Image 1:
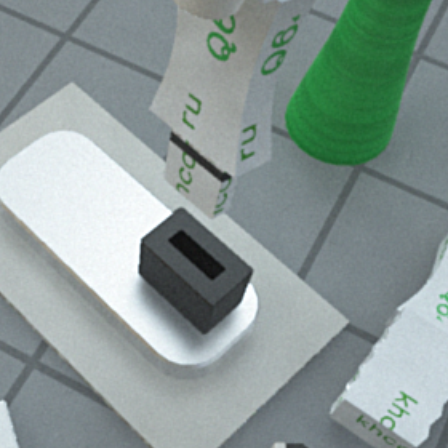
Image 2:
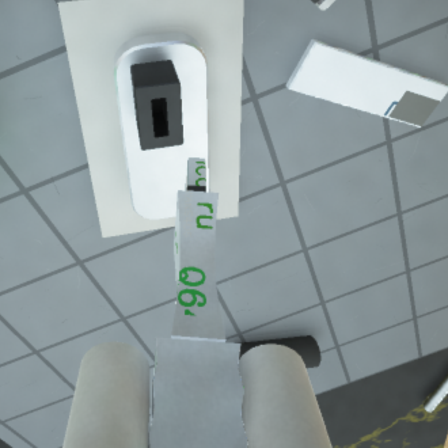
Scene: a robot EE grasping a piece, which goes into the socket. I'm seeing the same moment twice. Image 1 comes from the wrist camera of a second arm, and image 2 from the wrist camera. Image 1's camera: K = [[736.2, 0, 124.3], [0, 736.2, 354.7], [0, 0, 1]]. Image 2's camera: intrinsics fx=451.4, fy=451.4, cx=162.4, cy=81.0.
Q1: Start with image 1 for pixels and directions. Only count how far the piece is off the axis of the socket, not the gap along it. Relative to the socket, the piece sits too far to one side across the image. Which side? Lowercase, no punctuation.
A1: left
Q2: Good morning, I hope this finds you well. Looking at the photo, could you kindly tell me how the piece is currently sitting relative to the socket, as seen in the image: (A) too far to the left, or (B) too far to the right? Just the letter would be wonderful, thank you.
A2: A
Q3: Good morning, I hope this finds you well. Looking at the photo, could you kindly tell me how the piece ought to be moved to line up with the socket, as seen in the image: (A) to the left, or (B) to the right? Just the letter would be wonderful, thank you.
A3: B
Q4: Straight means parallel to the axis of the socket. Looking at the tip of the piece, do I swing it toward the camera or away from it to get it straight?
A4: Away
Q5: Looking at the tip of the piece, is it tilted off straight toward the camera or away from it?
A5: Toward
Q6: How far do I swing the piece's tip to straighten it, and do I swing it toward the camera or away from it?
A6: 14°, away from the camera
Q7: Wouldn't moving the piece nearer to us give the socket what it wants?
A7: No
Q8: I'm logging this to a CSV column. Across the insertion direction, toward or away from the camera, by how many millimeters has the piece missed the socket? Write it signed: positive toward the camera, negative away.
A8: 4.3
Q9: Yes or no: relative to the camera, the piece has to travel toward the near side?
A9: No
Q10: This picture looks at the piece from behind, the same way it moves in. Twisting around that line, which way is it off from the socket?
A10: Clockwise.
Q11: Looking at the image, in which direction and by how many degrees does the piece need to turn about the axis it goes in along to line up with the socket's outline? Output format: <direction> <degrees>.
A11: counterclockwise 5
